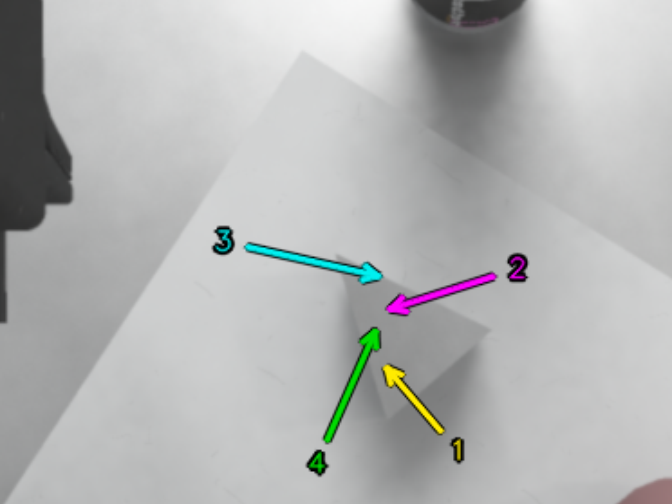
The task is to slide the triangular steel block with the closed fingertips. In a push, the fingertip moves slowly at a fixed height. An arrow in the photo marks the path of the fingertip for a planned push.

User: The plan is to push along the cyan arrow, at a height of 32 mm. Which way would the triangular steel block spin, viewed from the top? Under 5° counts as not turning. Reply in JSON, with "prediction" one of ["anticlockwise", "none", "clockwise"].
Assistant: {"prediction": "clockwise"}

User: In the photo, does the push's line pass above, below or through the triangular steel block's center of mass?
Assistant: Above it

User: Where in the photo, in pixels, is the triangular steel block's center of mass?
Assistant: (404, 338)

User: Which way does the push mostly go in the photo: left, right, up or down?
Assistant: right
